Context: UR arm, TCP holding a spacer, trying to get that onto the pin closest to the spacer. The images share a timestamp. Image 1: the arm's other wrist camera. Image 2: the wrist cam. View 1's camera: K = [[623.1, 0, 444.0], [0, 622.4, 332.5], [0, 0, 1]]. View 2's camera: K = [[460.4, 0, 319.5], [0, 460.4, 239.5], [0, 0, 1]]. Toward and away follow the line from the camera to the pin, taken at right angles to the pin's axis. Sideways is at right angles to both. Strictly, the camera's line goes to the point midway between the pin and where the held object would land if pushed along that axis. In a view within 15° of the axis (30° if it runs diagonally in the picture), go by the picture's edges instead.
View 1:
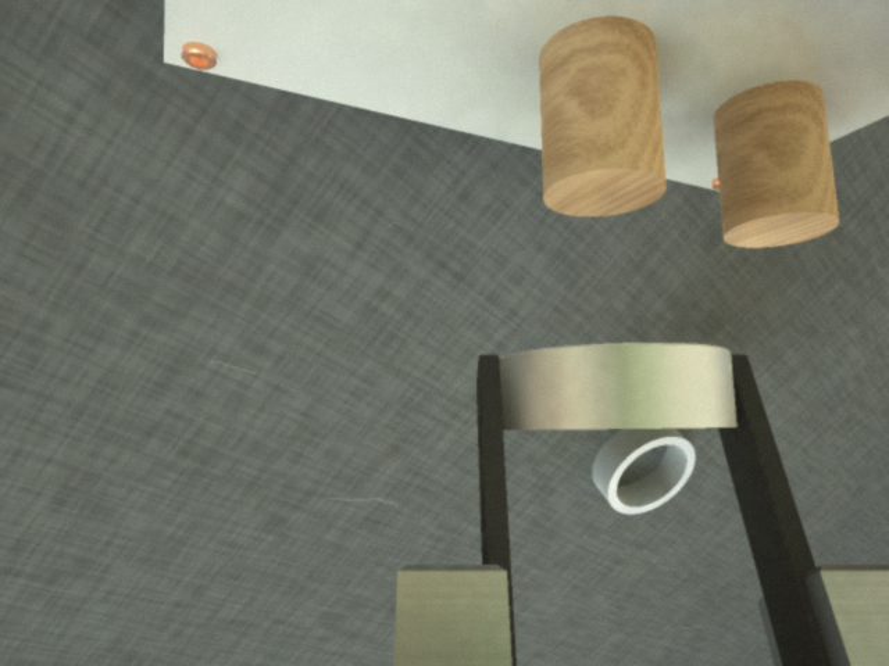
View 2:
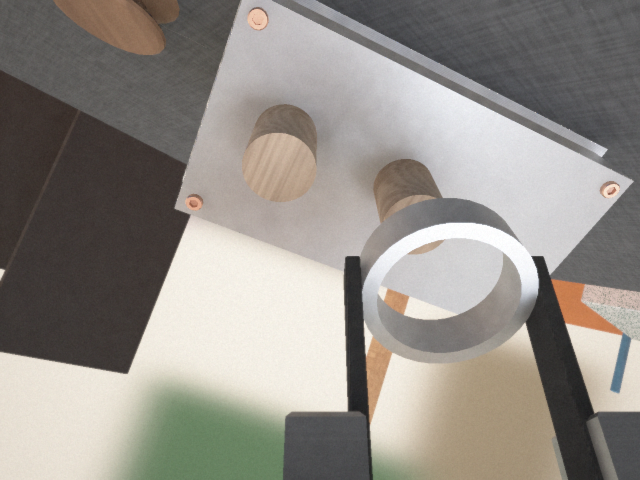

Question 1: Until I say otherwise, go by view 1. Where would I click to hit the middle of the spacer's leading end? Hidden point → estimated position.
x=608, y=357
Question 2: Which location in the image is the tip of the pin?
x=603, y=194
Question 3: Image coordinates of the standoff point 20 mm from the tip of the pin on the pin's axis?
x=609, y=315
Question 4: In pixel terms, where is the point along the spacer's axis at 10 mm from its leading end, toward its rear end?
x=611, y=419
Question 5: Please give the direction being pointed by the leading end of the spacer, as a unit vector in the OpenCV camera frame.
[-0.01, -0.99, 0.15]
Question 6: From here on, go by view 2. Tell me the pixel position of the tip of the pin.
x=416, y=225
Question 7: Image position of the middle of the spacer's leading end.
x=437, y=269
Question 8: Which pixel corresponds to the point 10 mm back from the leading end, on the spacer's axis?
x=447, y=296
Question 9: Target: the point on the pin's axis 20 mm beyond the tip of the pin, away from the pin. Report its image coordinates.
x=431, y=267
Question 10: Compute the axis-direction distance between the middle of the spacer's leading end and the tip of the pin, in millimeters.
26.1
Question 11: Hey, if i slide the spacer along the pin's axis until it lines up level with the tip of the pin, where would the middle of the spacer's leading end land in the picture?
x=416, y=213
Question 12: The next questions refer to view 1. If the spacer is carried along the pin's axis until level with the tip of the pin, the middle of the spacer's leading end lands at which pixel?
x=600, y=204
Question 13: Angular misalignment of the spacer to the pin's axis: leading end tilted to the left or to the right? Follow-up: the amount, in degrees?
0 degrees
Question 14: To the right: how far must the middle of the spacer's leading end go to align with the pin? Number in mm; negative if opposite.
0.5
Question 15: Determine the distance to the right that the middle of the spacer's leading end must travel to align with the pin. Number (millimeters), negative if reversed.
0.5
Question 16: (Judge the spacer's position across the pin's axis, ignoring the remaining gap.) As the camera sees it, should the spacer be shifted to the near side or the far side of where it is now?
the near side
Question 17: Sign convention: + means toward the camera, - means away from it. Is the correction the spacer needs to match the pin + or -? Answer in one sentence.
The correction is +.
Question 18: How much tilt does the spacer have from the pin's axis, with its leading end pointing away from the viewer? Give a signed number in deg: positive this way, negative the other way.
-2
